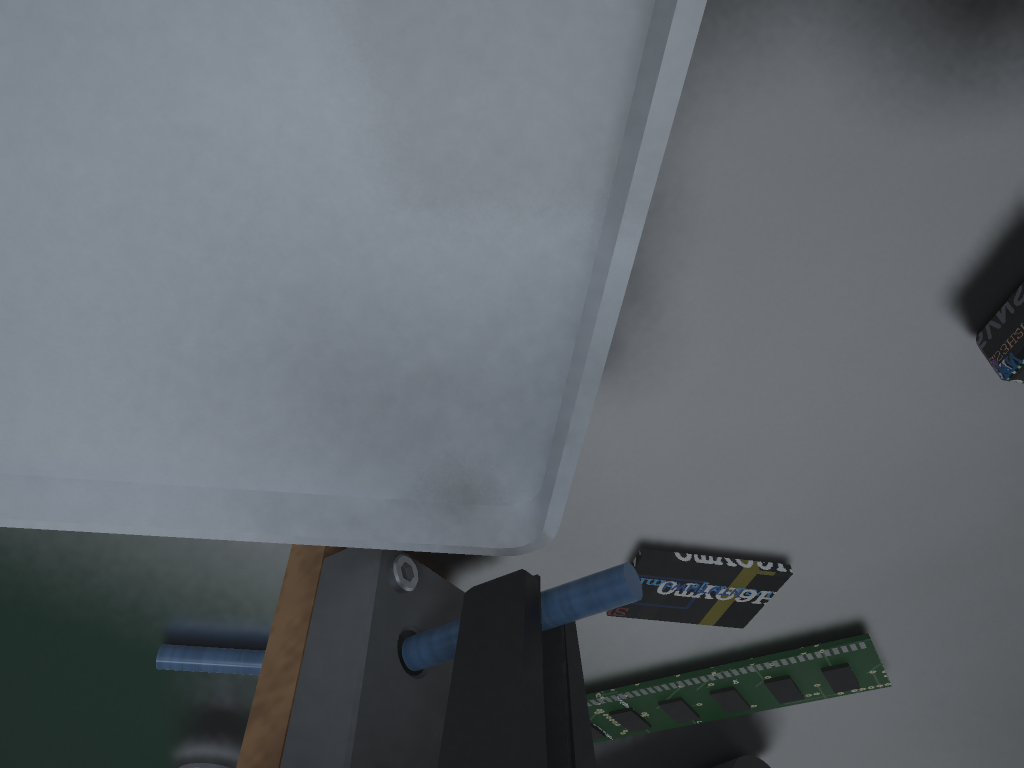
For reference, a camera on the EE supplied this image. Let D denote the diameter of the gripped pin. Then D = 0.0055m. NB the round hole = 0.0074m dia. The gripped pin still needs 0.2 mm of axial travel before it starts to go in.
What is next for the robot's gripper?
Move the gripped pin 0.8 mm away from the viewer. Then slide it straight in.
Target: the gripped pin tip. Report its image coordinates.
(413, 653)
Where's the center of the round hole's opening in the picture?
(414, 651)
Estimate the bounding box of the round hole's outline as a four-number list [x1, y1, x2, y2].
[399, 628, 429, 674]
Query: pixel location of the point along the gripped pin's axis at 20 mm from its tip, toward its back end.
(512, 621)
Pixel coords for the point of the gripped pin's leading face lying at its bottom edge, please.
(417, 670)
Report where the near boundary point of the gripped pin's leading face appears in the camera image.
(402, 657)
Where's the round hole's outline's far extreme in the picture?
(428, 647)
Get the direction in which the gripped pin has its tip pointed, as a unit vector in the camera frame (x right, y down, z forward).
[-0.82, 0.40, 0.40]
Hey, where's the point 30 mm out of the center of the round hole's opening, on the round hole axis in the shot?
(567, 600)
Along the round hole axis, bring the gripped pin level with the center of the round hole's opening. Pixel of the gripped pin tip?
(412, 654)
